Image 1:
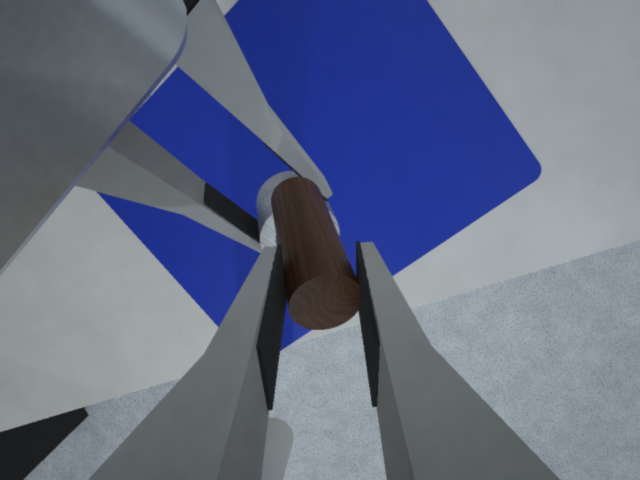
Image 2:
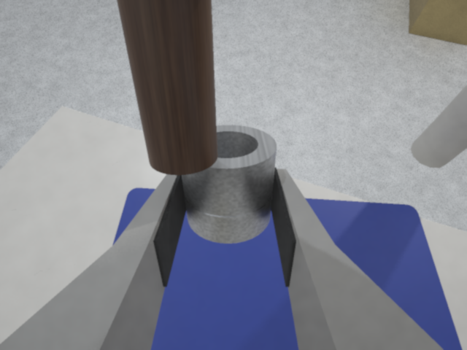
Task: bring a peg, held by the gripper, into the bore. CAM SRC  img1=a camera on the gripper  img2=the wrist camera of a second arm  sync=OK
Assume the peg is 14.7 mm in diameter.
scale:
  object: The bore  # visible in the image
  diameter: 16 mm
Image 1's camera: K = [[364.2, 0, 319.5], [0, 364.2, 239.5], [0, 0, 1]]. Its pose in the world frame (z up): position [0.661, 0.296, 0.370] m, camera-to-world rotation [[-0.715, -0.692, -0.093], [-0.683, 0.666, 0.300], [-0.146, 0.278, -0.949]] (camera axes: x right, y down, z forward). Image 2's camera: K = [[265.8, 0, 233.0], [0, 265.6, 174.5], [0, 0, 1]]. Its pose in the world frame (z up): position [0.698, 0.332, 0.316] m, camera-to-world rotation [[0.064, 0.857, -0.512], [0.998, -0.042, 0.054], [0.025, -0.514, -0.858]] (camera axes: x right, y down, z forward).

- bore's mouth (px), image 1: [300, 238]
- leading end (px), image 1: [296, 200]
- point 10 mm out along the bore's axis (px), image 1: [305, 256]
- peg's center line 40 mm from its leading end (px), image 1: [323, 295]
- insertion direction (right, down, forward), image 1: [-0.19, -0.56, 0.81]
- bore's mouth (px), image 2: [227, 143]
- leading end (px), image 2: [184, 157]
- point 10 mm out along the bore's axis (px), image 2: [226, 105]
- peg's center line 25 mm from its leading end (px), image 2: [168, 26]
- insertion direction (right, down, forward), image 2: [0.01, 0.84, 0.54]
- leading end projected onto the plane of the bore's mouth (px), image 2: [185, 166]
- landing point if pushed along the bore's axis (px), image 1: [295, 196]
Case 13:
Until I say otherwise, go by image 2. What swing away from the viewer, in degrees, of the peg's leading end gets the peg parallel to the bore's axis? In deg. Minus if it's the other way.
0
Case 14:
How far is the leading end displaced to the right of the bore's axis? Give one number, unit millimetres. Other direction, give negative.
-10.5
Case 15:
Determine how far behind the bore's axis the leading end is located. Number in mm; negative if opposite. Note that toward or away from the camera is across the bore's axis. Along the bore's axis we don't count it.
-10.8
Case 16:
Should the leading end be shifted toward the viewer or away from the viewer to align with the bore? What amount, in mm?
away, 10.8 mm
